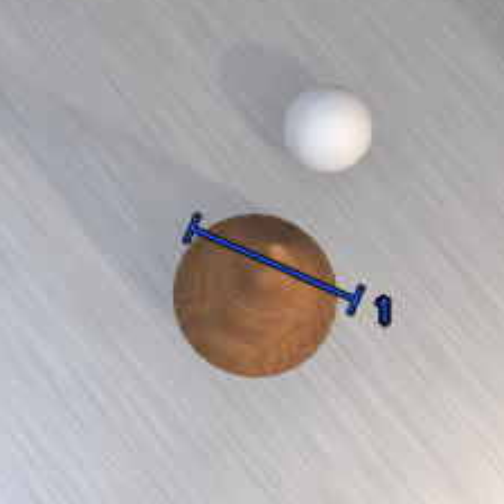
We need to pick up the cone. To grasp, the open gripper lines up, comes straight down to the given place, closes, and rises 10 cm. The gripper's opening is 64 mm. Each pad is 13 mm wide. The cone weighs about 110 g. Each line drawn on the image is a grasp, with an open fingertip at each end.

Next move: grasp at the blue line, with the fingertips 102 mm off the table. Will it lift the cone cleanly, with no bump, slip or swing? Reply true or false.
true
